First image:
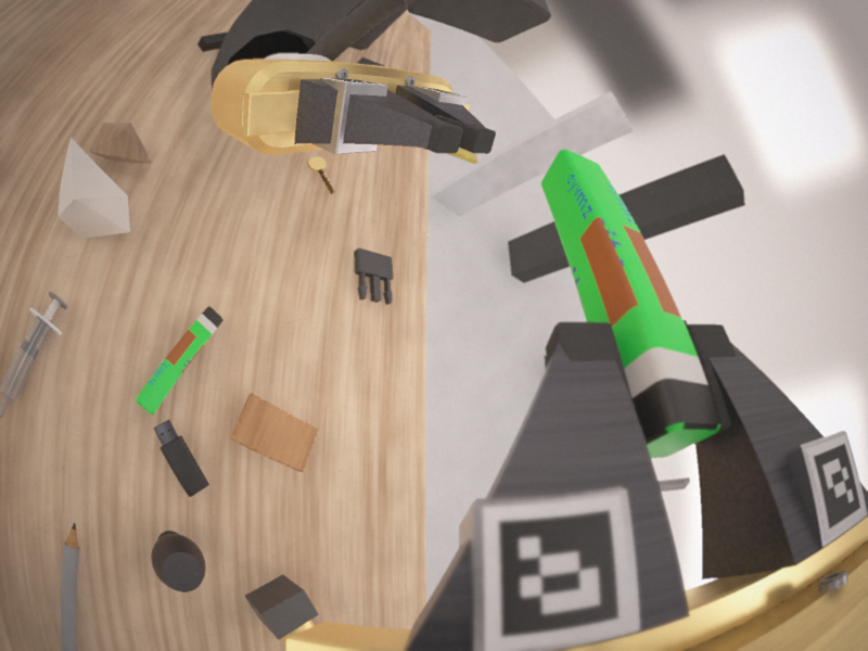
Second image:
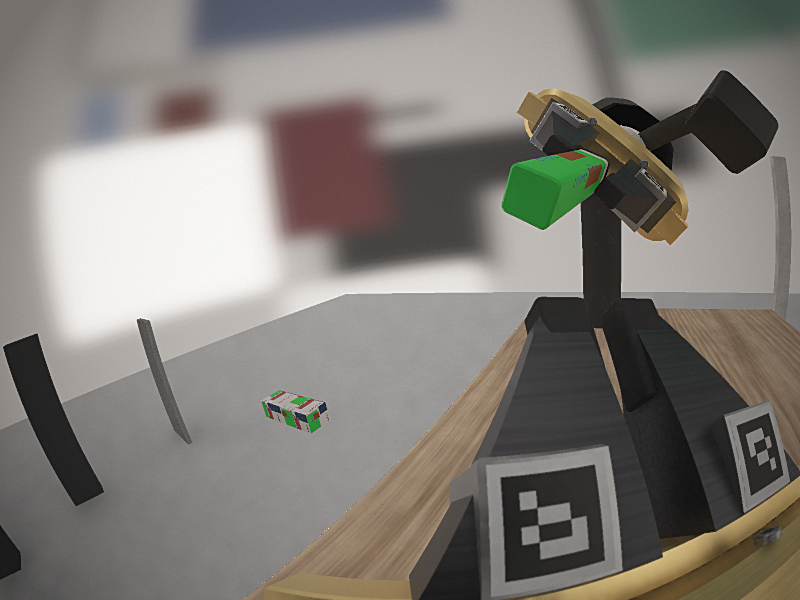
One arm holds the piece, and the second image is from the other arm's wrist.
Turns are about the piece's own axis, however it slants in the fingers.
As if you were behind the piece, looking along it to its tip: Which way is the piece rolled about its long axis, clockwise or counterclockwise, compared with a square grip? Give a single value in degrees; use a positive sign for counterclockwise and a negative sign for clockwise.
-17.2

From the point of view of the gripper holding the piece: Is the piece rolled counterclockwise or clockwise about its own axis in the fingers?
Clockwise

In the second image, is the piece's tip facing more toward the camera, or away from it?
Toward

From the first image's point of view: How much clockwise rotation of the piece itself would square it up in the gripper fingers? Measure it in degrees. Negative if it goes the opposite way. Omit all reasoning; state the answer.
-17.2

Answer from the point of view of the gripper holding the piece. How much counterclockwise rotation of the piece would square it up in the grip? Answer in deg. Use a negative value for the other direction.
+17.2
